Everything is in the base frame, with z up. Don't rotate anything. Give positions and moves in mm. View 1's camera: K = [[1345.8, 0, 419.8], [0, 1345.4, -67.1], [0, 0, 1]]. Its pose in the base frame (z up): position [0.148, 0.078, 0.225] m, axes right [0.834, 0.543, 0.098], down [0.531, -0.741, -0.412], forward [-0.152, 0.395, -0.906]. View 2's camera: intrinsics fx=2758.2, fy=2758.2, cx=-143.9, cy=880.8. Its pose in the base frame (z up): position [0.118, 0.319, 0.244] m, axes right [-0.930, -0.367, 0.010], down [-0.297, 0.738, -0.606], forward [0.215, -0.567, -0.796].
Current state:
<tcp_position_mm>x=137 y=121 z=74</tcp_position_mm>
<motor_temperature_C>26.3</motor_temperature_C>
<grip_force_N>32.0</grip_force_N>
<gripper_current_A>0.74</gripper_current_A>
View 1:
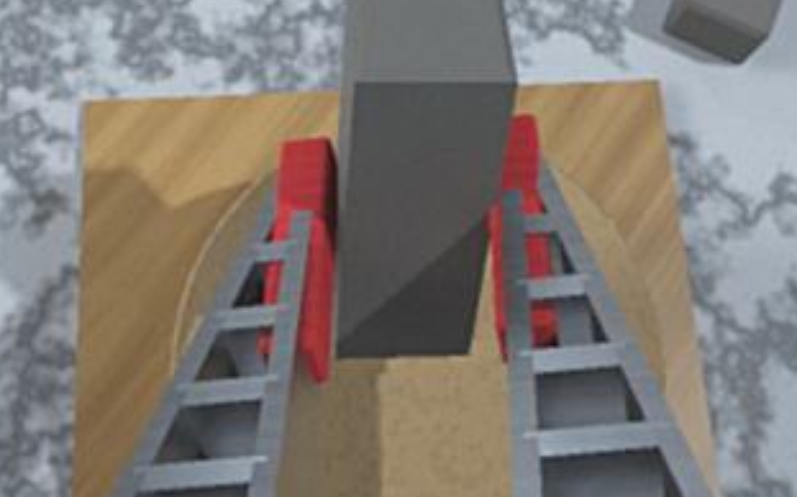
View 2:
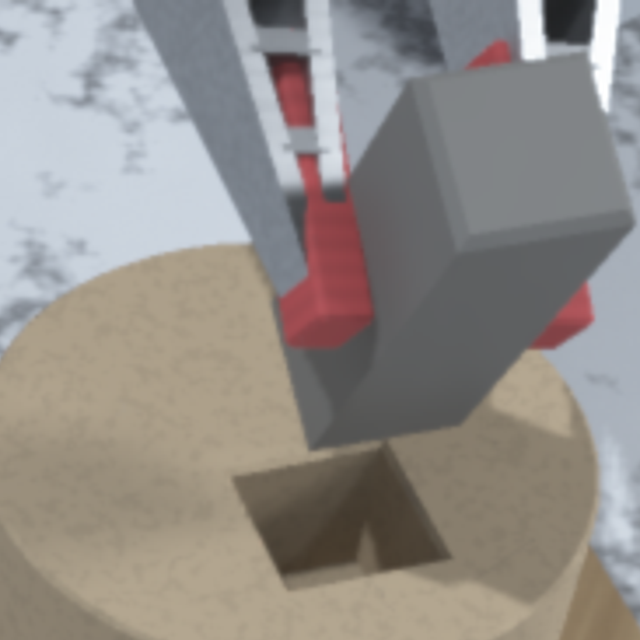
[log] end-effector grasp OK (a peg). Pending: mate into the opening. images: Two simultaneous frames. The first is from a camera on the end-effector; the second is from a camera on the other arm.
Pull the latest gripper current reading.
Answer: 0.74 A
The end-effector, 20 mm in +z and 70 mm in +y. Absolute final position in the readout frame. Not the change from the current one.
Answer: x=137 y=191 z=94
